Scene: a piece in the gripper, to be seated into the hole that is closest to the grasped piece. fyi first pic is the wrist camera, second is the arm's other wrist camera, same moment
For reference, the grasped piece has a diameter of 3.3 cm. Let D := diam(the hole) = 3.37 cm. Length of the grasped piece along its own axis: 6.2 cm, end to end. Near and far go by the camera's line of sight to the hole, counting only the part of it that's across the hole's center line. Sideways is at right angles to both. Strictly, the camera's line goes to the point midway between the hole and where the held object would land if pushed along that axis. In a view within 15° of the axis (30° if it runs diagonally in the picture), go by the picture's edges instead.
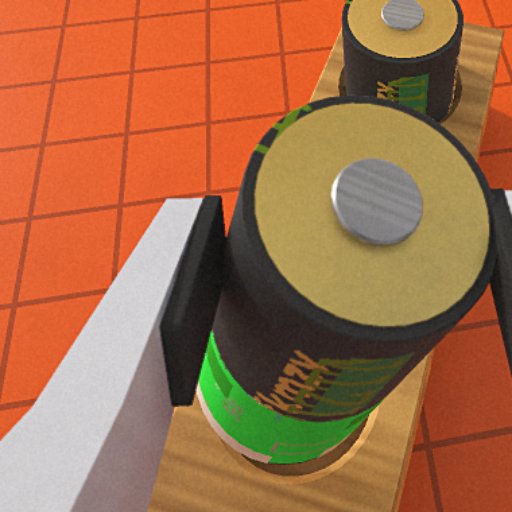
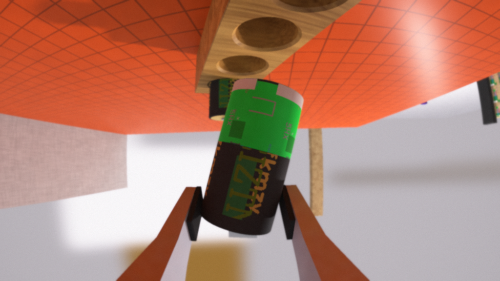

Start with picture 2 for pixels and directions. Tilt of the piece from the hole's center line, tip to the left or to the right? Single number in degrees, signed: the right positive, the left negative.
15
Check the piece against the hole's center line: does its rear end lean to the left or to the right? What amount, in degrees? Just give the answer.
15° left
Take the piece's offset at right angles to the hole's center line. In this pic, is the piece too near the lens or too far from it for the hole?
Too near
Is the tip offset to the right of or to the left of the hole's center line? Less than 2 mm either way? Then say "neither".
neither
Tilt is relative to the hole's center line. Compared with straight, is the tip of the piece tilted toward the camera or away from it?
The tip is tilted 2° away from the camera.
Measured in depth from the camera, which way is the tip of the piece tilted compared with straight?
Away from the camera
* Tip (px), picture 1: (287, 361)
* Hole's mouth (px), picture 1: (297, 386)
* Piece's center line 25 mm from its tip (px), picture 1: (315, 311)
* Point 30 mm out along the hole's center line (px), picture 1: (284, 338)
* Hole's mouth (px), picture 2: (267, 36)
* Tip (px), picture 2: (268, 92)
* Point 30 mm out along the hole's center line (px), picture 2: (269, 89)
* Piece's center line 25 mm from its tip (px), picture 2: (255, 144)
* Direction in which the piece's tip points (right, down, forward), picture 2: [0.25, -0.96, 0.10]
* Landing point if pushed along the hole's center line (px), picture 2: (265, 31)
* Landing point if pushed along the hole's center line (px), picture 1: (301, 413)
